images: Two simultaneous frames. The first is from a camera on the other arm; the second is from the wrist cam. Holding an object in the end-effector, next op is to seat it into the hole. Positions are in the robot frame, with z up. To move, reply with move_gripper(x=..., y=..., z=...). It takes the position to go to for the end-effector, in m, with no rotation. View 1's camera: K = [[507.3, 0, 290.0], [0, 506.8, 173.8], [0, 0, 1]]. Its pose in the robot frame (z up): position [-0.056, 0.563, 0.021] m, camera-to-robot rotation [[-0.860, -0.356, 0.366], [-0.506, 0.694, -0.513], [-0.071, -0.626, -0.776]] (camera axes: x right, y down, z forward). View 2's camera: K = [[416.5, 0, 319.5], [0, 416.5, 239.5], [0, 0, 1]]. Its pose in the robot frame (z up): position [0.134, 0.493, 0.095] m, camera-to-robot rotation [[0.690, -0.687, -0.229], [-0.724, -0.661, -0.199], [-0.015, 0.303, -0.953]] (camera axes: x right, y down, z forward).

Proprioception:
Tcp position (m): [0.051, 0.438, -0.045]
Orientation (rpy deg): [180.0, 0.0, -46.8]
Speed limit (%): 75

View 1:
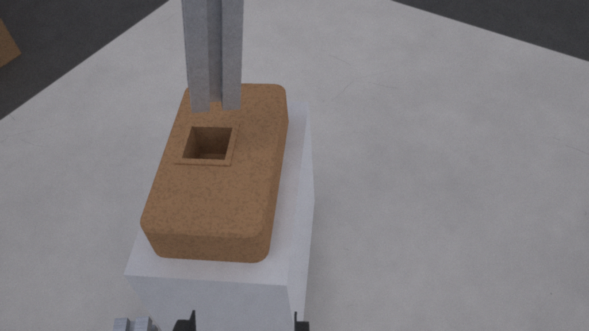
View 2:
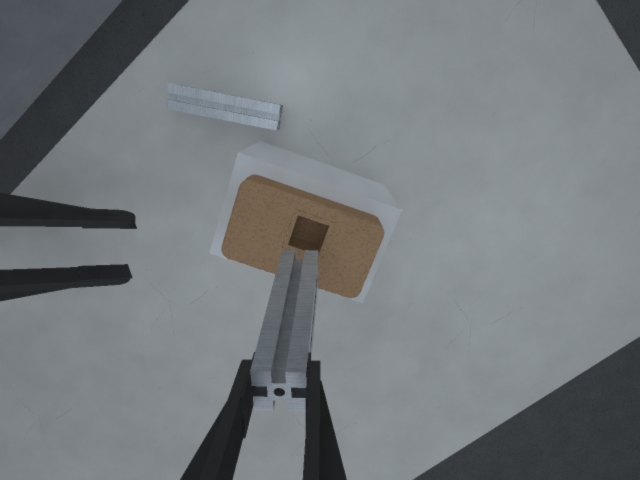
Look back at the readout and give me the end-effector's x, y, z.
[0.051, 0.438, -0.045]
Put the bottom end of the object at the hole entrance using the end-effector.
move_gripper(x=0.059, y=0.441, z=-0.076)
